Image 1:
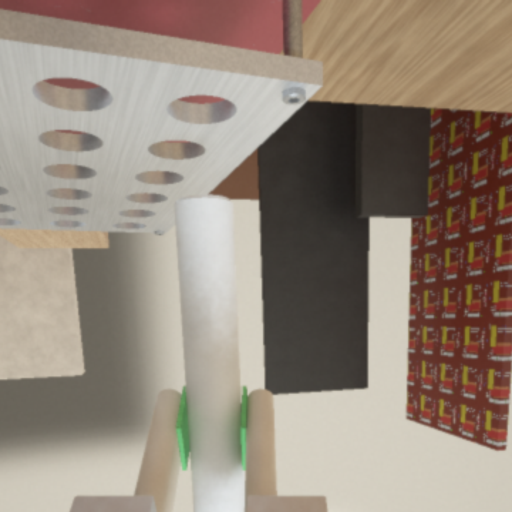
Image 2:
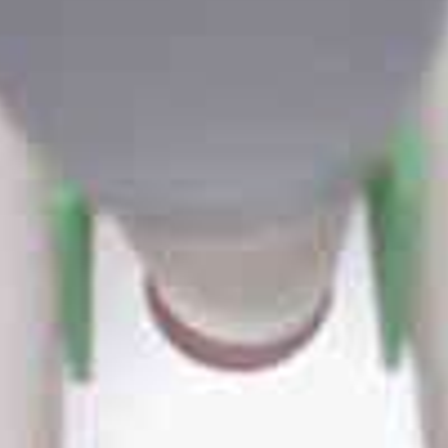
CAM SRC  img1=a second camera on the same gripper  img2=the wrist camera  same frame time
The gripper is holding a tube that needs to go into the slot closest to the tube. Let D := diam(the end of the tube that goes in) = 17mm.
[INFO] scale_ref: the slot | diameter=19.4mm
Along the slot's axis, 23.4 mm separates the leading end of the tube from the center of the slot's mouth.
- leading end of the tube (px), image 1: x=203, y=201
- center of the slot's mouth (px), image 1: x=202, y=110
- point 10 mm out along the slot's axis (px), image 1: x=204, y=149
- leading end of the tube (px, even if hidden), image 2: x=245, y=249
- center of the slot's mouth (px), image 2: x=239, y=281
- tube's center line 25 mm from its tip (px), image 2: x=240, y=215
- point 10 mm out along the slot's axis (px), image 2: x=237, y=271
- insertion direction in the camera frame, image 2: [0.07, 0.06, 1.00]
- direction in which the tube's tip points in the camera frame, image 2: [0.07, 0.06, 1.00]
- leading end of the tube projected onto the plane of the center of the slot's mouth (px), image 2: x=249, y=273
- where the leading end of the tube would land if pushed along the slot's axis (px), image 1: x=198, y=111
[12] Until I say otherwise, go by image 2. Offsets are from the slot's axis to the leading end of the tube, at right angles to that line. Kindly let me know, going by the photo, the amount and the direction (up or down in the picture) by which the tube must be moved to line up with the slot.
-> Down, 0.7 mm
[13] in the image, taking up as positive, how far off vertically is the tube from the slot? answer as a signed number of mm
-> +0.7 mm
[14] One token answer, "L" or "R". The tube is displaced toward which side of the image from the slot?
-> R
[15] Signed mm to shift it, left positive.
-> 1.0 mm
